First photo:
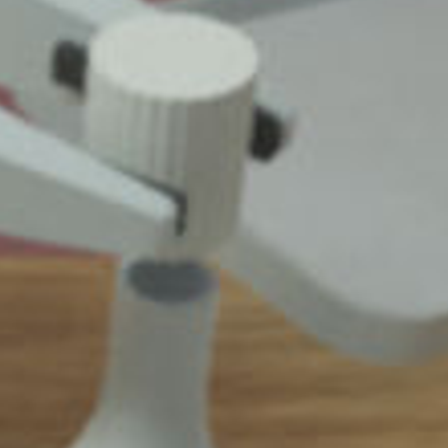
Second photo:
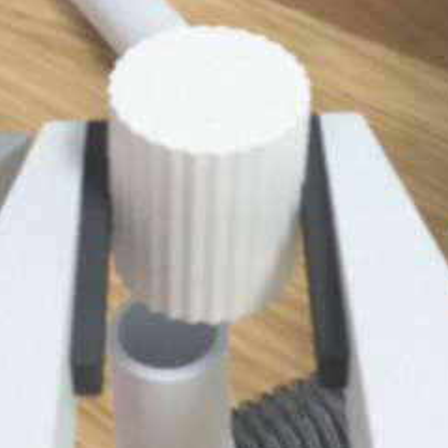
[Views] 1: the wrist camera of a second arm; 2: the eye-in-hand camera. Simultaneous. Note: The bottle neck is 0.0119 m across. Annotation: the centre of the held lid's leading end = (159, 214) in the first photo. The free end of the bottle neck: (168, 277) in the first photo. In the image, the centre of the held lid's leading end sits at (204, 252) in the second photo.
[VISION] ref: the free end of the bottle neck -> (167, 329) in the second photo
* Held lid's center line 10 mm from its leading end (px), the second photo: (206, 171)
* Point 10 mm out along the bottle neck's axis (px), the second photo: (163, 255)
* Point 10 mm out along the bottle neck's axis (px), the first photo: (177, 202)
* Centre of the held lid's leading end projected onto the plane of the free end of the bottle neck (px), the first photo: (150, 292)
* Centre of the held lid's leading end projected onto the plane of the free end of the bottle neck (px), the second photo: (206, 328)
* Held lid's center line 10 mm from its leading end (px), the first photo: (166, 136)

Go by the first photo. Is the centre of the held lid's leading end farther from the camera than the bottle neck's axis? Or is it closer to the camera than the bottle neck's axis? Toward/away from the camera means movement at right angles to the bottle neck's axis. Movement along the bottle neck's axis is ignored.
Closer

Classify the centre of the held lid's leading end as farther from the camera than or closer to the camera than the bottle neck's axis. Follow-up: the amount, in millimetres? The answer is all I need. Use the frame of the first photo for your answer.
3.3 mm closer

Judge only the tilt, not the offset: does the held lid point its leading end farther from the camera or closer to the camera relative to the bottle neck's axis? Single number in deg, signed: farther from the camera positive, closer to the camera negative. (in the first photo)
2
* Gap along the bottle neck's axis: 10.3 mm
